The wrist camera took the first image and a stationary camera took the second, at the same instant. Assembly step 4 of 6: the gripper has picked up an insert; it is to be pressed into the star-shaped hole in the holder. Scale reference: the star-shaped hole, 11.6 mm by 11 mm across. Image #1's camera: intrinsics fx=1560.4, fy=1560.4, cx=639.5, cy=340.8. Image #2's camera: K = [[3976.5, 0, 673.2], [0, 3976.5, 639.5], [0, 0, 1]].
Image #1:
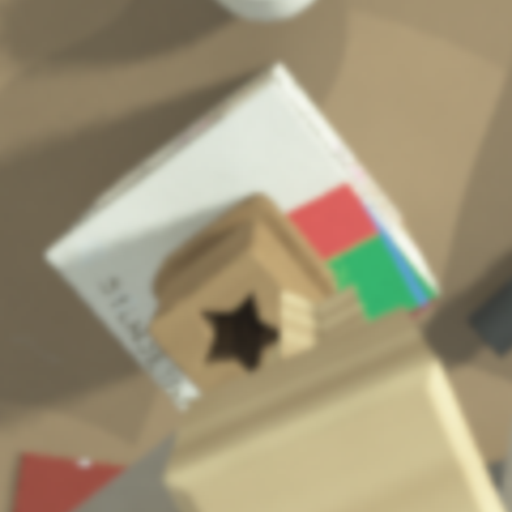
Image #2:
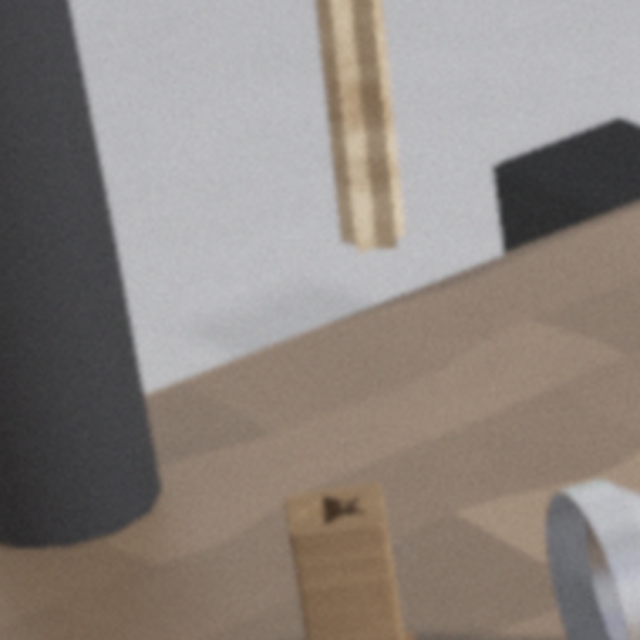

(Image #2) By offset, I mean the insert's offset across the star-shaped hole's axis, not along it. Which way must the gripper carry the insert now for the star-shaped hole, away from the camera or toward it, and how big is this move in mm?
Toward the camera, 1.8 mm.
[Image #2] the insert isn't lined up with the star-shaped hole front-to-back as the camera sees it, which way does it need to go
forward, toward the camera
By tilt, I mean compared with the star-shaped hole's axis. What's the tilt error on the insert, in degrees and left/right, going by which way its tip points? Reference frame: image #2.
2° left
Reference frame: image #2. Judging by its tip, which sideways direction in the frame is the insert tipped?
Left
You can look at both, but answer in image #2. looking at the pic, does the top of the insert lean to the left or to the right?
right
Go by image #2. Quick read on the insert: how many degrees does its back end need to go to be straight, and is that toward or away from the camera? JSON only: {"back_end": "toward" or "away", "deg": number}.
{"back_end": "toward", "deg": 2}
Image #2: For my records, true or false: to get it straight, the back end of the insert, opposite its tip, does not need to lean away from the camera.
True
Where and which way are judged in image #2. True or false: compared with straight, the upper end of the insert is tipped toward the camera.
False
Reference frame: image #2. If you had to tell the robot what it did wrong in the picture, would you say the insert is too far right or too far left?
I'd say it's too far right.
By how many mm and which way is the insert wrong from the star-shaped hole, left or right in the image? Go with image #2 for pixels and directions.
13.4 mm right
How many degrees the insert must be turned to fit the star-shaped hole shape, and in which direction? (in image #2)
15° counterclockwise
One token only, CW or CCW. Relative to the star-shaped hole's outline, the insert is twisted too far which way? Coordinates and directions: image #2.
CW
